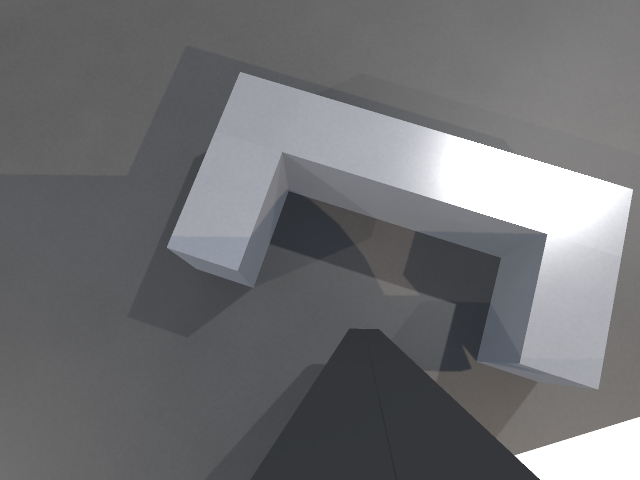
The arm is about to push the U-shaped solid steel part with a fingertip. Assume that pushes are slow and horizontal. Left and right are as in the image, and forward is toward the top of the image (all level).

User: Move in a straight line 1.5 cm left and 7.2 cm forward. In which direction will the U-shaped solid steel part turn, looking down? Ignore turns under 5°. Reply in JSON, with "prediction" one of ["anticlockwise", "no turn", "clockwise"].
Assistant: {"prediction": "clockwise"}

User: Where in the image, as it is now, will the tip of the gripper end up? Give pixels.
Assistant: (294, 49)

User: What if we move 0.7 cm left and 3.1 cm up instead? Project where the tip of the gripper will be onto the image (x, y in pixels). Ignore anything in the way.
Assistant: (334, 343)

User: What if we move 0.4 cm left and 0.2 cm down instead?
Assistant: (341, 346)

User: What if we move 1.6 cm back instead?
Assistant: (363, 424)

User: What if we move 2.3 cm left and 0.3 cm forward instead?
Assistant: (256, 330)

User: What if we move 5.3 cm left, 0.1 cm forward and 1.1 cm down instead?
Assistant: (130, 343)
